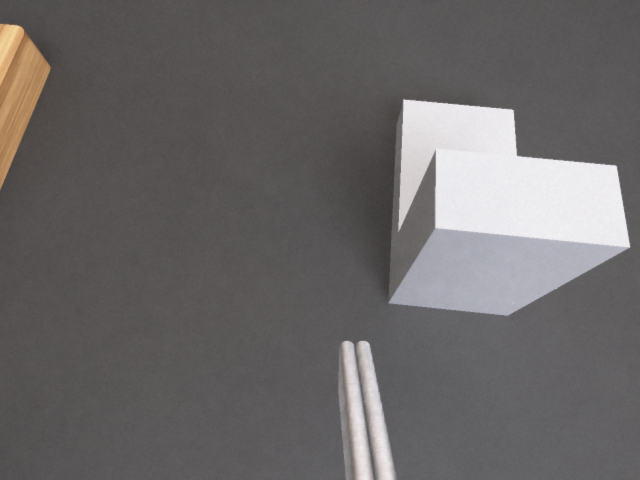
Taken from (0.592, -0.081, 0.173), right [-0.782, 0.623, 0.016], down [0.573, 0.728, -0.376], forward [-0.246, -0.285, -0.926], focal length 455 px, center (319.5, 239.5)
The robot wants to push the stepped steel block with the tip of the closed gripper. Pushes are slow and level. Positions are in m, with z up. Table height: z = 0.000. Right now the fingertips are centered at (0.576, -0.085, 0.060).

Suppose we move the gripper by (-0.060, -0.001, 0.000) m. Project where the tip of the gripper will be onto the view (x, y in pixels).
(517, 222)

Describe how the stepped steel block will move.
It slides, and turns counterclockwise by about 10° (seen from above).

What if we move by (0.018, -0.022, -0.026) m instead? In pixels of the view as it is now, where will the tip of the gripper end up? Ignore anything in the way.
(253, 356)

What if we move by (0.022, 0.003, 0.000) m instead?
(286, 438)

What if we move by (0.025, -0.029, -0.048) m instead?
(231, 362)

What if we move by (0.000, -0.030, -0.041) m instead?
(287, 309)

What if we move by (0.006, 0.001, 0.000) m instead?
(338, 387)

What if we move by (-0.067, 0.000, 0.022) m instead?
(583, 169)

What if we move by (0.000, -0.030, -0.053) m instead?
(289, 318)
